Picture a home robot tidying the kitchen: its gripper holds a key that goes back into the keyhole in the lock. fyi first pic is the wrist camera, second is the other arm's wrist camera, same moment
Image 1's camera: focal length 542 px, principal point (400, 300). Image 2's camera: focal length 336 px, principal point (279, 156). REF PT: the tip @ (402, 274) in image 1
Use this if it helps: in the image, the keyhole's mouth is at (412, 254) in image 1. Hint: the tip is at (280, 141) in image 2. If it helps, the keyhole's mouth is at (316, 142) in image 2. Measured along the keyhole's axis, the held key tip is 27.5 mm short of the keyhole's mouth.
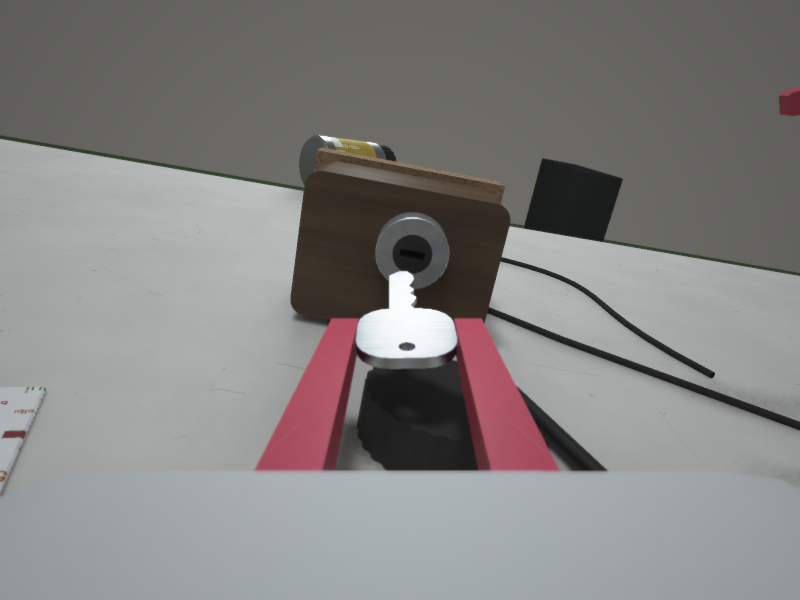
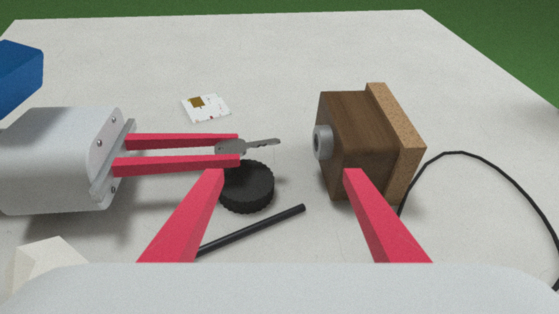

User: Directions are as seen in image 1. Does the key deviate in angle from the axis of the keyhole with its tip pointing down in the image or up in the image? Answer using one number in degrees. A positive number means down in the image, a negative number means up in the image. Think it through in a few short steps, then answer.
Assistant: Tip at (402, 274)
50 mm back along its center line: (407, 363)
If it were straight, that would be at (401, 339)
The difference has a component of 24.3 px down in the image
At about 4.1 px/mm, that's 24.3 / 4.1 = 5.9 mm
Its back end leans asin(5.9 / 50) = 7° that way, so its tip points up in the image
Answer: -7
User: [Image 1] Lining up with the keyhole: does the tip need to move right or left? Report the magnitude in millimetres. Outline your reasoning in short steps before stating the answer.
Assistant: Tip at (402, 274), keyhole at (412, 254)
Gap along the axis ≈ 27.5 mm
Pushed straight in, it lands at (403, 252)
Its miss has a component of 9.0 px left
Scale that way ≈ 2.81 px/mm
Offset = 9.0 / 2.81 = 3.2 mm
Answer: 3.2 mm right
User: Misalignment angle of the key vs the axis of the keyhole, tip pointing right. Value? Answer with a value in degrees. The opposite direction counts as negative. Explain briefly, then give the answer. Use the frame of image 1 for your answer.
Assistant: Tip at (402, 274)
50 mm back along its center line: (407, 363)
If it were straight, that would be at (401, 339)
The difference has a component of 5.8 px right
At about 4.49 px/mm, that's 5.8 / 4.49 = 1.3 mm
Its back end leans asin(1.3 / 50) = 1° that way, so its tip points left
Answer: -1
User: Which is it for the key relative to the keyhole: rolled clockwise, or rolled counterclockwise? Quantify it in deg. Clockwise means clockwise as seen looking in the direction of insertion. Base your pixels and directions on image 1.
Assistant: 11° counterclockwise
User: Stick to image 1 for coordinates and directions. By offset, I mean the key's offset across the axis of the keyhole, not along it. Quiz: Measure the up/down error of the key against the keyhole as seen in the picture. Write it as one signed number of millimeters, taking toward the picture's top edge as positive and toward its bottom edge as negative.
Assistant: +0.8 mm
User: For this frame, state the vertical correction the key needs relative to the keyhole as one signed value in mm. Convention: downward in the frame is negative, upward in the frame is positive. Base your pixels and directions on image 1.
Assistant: -0.8 mm
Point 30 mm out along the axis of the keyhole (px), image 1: (413, 279)
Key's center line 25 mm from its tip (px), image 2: (247, 146)
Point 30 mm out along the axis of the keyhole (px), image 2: (277, 144)
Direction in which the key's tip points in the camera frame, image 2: [0.98, -0.16, 0.09]
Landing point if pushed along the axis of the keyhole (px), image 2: (315, 139)
